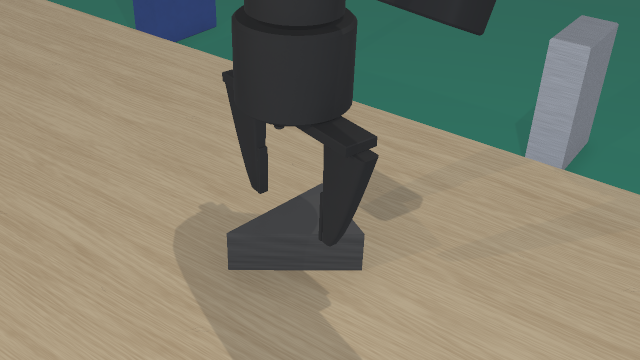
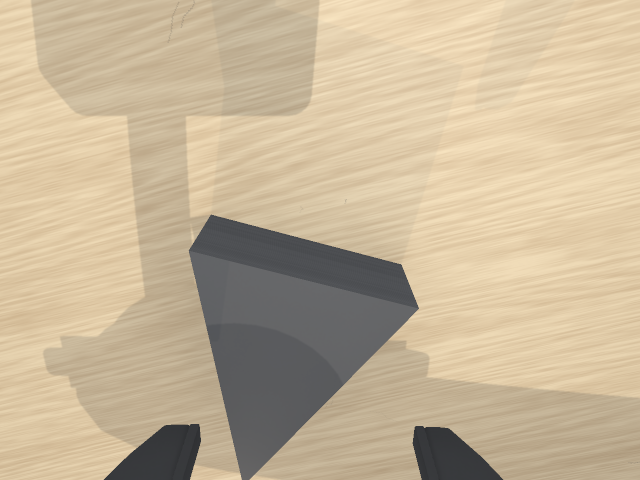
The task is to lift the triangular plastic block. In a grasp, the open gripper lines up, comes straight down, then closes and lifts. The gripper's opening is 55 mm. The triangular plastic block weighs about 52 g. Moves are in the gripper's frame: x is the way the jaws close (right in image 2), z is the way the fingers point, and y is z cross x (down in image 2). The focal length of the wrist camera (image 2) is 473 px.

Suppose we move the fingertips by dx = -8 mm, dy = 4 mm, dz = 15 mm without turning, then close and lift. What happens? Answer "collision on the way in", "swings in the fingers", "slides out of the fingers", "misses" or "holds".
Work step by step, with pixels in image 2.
Open fingertips: [187, 402] and [375, 404]
Their height above the table: 22 mm
Way in: clear.
The fingers overlap it by 5 mm from their tips.
Width at the pads: 25 mm
Once gripped, the pads press on it about 20° from head-on.
Weight: about 52 g
Center of mass: [285, 330], 20 mm horizontally from the middle of where it's gripped
The pads can hold that.
Answer: holds

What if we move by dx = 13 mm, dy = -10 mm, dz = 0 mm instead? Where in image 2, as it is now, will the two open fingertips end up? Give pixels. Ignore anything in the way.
[248, 402] and [466, 405]

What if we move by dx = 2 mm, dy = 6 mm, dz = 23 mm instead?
[225, 390] and [403, 392]

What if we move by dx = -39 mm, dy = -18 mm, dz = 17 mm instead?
[67, 333] and [268, 336]
